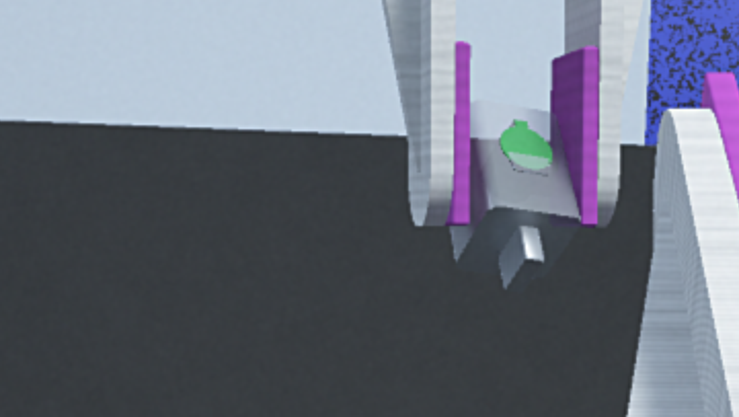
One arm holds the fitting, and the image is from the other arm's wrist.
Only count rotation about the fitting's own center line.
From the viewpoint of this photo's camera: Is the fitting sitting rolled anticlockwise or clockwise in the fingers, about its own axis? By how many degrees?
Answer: Clockwise, 11°
